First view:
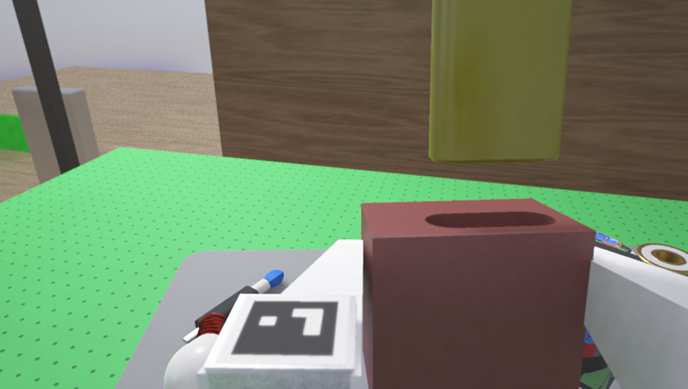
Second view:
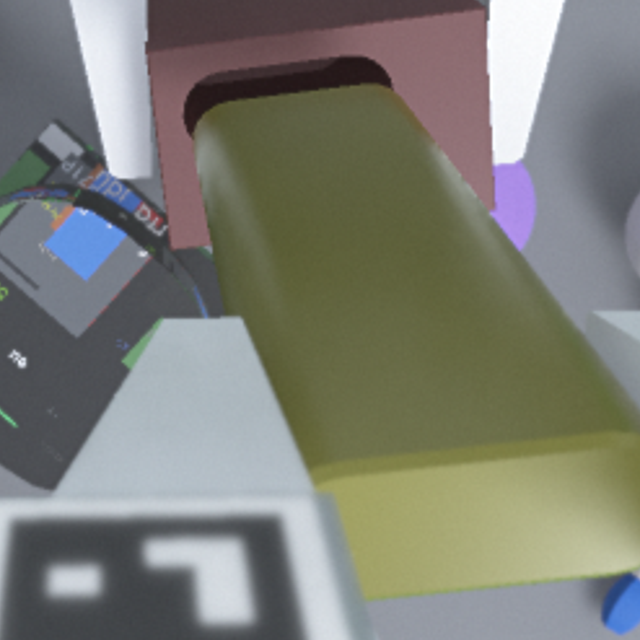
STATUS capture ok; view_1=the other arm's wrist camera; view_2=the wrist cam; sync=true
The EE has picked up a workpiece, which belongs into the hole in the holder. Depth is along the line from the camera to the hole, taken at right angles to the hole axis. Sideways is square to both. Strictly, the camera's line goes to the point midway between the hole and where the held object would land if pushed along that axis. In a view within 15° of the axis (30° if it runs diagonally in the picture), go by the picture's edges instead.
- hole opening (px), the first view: (489, 219)
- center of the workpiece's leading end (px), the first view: (492, 159)
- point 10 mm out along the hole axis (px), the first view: (491, 177)
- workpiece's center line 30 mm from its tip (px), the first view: (500, 21)
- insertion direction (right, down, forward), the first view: [0.02, 0.98, 0.22]
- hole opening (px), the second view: (288, 105)
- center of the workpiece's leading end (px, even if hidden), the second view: (300, 132)
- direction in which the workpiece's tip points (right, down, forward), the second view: [0.02, -0.31, 0.95]
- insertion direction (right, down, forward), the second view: [0.02, -0.31, 0.95]
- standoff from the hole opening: 14 mm
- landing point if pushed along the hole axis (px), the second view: (288, 105)
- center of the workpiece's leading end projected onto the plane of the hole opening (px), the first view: (489, 219)
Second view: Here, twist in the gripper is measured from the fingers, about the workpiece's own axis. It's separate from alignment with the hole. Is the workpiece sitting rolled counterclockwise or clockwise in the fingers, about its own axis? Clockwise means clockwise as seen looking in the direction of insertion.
counterclockwise
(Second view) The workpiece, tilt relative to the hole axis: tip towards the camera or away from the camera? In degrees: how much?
0°
